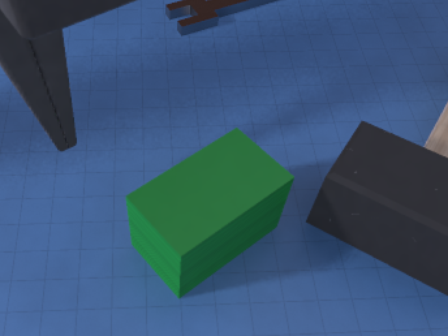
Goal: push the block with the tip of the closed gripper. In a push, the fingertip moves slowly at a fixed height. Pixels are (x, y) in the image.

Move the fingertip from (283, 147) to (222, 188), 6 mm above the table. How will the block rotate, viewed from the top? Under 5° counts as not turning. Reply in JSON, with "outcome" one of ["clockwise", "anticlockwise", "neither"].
{"outcome": "anticlockwise"}
